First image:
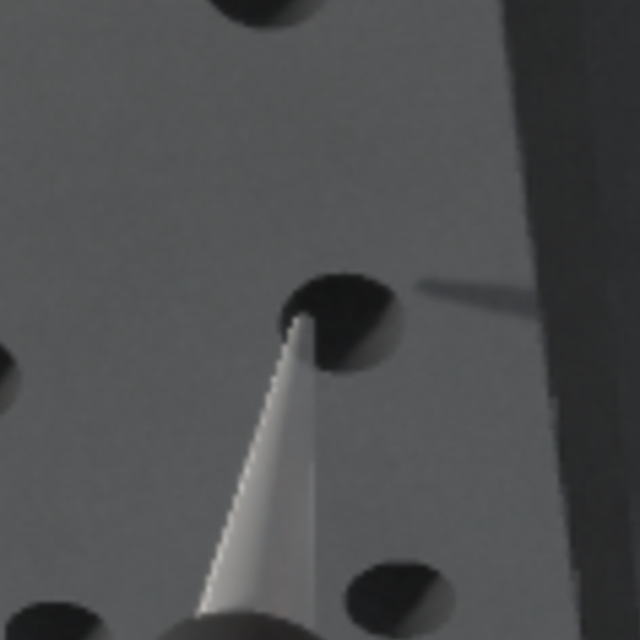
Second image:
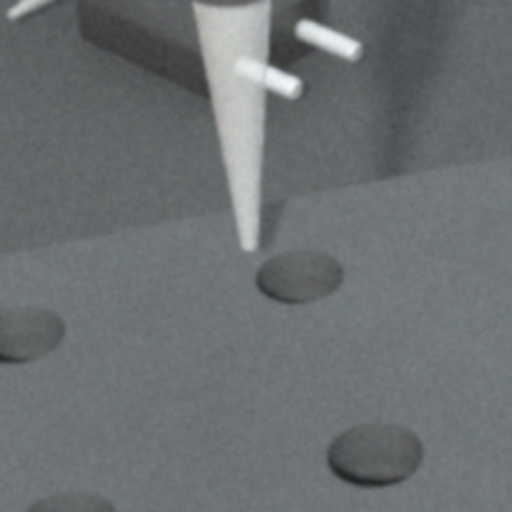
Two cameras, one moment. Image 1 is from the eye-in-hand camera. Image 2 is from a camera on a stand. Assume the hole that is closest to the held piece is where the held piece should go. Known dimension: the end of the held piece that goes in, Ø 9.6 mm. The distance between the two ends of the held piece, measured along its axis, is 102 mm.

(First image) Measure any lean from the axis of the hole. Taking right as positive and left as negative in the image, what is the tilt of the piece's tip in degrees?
5°
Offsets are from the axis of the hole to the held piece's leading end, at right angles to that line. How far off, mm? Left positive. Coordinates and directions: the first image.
3.4 mm
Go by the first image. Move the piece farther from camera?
Yes
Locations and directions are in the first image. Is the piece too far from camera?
No
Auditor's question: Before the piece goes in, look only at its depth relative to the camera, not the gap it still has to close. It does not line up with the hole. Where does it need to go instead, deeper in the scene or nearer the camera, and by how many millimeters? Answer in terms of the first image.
Deeper in the scene, 6.2 mm
